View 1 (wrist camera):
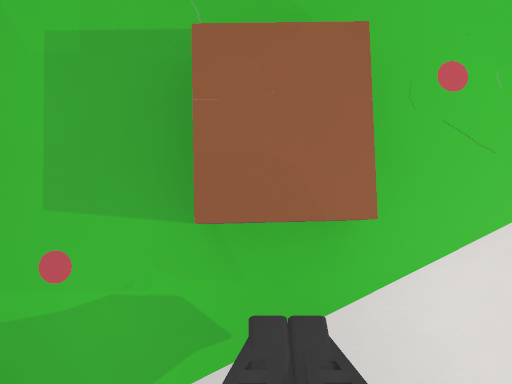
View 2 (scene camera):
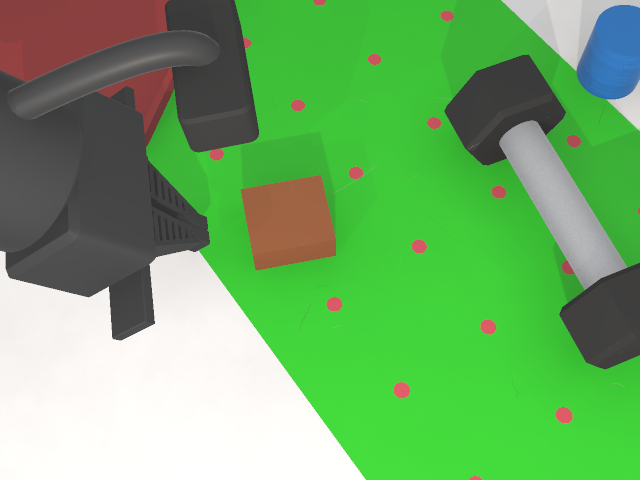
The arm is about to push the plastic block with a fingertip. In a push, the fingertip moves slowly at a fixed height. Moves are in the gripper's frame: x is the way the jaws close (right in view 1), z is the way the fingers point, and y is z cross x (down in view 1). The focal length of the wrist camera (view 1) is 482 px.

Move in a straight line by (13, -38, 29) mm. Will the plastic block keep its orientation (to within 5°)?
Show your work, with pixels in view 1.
The push goes from (286, 333) to (338, 129).
In view 1, it goes mostly up.
The center of mass is at (280, 129).
The push's line passes right of the center of mass.
Pushing up, right of the center of mass, turns it counterclockwise.
Answer: No

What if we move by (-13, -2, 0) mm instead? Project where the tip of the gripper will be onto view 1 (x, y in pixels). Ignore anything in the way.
(229, 328)

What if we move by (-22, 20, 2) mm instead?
(195, 378)

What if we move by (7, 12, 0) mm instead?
(310, 366)
